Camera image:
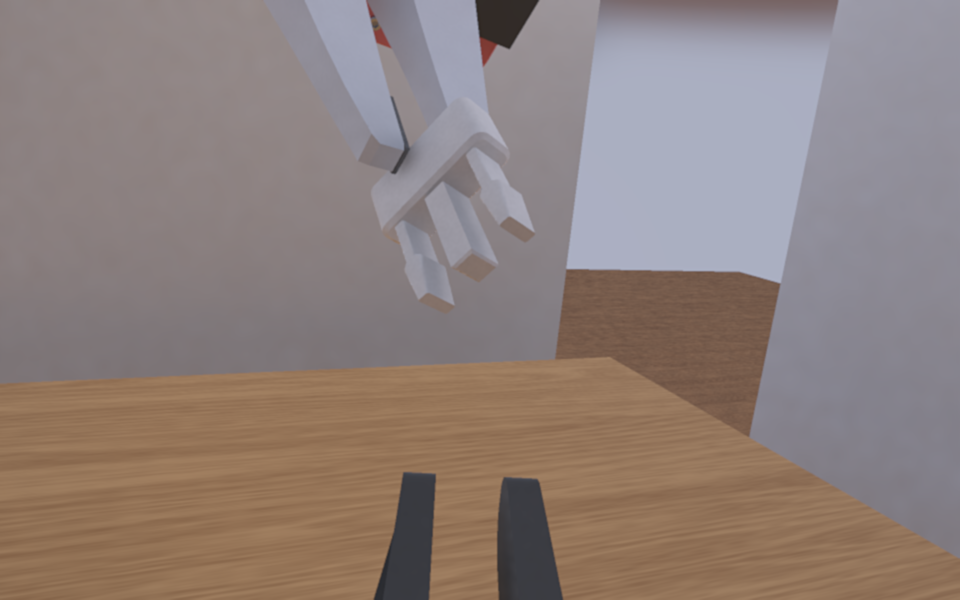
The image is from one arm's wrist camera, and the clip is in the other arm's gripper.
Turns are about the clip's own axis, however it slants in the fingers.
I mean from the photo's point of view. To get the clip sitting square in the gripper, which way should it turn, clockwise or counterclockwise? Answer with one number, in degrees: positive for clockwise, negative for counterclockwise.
-17.0

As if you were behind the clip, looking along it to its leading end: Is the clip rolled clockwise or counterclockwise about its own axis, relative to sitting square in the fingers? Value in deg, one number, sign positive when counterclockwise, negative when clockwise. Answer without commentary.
17.0

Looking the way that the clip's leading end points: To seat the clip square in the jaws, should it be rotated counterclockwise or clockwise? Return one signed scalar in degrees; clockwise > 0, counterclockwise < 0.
17.0

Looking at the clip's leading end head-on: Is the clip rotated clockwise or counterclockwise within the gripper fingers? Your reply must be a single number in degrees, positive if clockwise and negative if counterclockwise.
17.0
